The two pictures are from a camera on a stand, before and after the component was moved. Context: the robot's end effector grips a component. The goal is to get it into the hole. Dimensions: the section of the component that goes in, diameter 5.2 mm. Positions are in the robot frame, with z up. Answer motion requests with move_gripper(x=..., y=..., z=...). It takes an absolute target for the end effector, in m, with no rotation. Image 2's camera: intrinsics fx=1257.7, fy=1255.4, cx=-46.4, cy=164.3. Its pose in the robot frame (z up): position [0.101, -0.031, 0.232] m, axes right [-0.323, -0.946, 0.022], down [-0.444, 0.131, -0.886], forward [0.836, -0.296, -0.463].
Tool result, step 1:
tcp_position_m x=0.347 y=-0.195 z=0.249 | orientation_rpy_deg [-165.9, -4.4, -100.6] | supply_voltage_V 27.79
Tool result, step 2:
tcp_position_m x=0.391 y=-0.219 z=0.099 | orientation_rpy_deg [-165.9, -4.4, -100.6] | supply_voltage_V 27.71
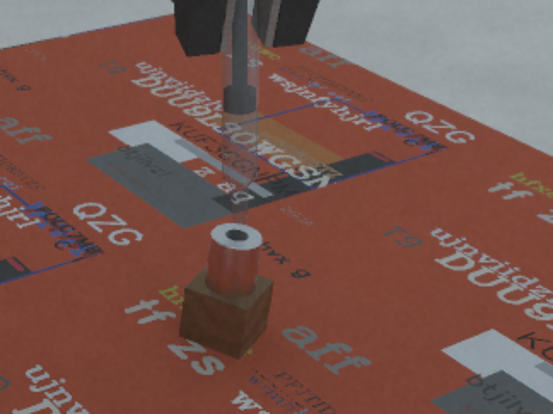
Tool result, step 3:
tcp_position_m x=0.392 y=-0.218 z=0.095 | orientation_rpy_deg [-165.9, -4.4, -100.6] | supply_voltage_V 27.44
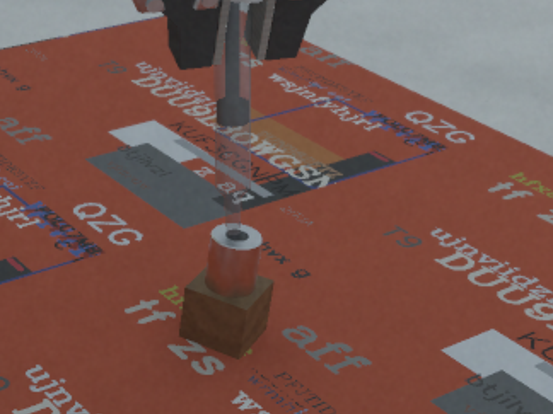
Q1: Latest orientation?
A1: [-165.9, -4.4, -100.6]
